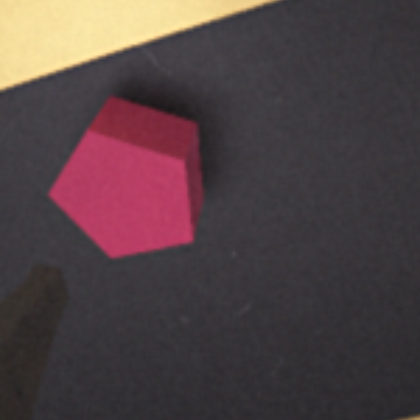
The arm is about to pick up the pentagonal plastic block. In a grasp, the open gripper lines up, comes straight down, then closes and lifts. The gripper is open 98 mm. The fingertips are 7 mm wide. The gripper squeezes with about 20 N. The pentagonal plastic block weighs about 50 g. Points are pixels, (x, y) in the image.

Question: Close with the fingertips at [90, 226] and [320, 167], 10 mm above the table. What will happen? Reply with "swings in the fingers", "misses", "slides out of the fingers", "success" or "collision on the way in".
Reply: success
